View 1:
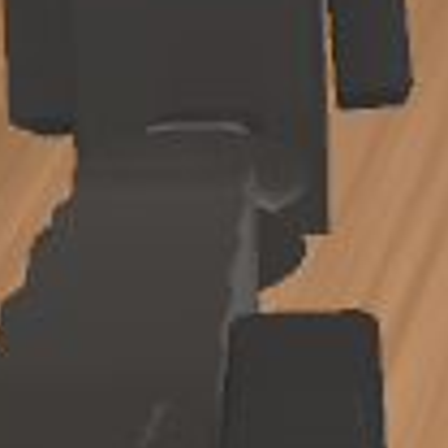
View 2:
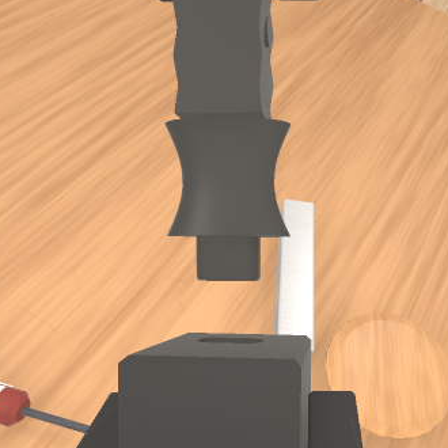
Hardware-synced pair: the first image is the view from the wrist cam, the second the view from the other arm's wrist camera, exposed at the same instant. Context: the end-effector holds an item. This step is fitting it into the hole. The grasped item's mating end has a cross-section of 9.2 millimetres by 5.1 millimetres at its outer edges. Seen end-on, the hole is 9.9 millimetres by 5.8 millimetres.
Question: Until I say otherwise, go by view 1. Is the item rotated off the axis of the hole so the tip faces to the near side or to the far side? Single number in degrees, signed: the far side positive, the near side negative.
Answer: 2.9
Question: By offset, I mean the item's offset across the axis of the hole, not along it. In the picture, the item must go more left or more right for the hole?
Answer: More right
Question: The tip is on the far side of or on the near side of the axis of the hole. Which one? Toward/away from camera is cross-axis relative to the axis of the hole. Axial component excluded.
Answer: Near side
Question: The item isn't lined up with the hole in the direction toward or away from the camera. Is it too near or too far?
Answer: Too near
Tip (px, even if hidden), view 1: [196, 153]
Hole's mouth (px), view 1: [209, 141]
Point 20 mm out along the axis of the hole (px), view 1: [187, 231]
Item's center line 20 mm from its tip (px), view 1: [171, 239]
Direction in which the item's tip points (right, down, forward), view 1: [-0.02, -0.19, 0.98]
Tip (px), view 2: [229, 279]
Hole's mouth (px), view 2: [231, 340]
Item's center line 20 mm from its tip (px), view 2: [228, 141]
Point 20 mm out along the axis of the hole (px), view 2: [232, 209]
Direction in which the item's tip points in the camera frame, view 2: [-0.01, 1.00, 0.09]
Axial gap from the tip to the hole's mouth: 9 mm
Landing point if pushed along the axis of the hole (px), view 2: [228, 342]
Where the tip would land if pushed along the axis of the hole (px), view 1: [206, 117]
